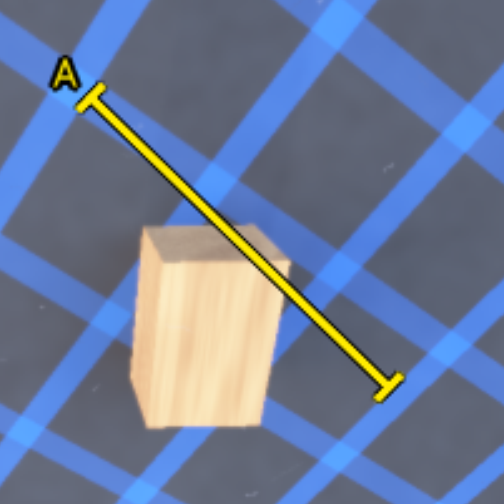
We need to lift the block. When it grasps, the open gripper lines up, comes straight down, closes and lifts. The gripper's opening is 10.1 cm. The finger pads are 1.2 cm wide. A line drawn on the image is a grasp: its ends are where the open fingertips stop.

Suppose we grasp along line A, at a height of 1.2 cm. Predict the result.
It slips out as the fingers close.
